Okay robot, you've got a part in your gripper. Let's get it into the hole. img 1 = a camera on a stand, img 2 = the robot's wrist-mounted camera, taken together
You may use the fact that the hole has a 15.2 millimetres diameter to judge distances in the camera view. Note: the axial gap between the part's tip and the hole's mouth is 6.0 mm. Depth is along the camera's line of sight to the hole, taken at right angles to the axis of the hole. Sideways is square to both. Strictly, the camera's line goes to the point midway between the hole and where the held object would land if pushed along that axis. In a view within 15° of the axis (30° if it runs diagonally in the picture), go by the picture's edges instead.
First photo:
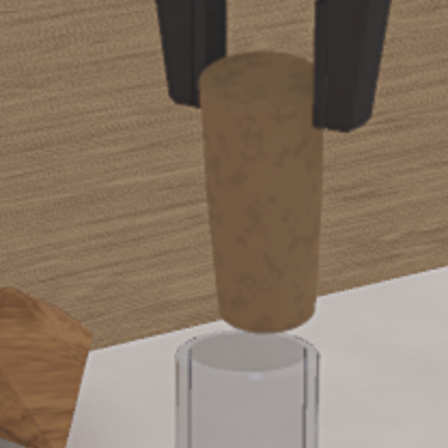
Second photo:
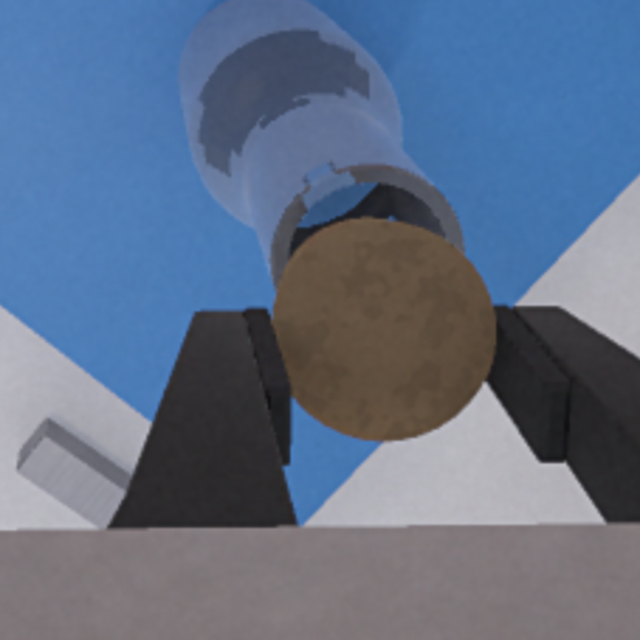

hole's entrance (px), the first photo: x=247, y=352
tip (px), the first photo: x=267, y=307
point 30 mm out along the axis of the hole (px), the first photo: x=250, y=124
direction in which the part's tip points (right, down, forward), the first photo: [0.00, 0.87, 0.49]
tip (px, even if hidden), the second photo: x=354, y=289
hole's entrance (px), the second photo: x=367, y=259
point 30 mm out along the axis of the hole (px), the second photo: x=431, y=371
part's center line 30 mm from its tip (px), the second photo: x=379, y=327
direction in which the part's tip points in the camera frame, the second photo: [0.11, -0.05, 0.99]
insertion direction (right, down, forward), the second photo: [0.02, -0.26, 0.97]
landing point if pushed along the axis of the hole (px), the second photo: x=345, y=270
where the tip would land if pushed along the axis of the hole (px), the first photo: x=266, y=352
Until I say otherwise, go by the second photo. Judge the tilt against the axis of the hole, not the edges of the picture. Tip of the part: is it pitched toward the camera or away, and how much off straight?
Away, 13°
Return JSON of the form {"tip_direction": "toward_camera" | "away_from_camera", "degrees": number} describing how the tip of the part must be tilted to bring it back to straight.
{"tip_direction": "toward_camera", "degrees": 13}
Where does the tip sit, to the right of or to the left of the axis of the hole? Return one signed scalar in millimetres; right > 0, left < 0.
-2.4
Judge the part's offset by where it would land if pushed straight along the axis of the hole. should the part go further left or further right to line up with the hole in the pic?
further right
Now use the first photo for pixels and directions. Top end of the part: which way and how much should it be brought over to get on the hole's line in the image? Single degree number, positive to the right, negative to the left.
2°
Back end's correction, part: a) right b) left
a
